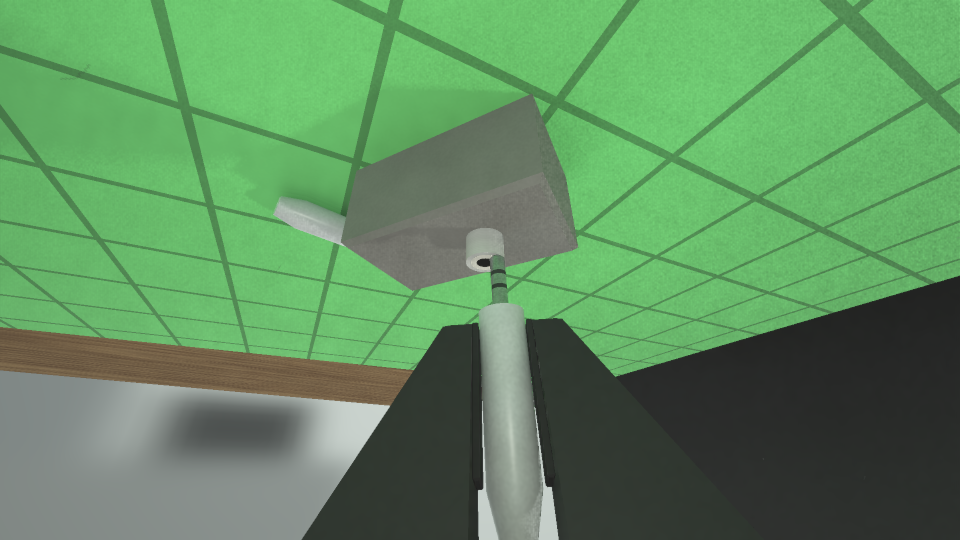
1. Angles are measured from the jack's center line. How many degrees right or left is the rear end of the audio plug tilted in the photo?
2° right.

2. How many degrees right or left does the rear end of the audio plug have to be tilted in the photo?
2° left.

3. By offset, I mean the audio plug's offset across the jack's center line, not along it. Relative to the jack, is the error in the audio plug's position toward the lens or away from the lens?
Toward the lens

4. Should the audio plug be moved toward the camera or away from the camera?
away from the camera

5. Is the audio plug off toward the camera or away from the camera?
toward the camera

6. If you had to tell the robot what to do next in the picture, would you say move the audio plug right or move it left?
I'd say move it left.
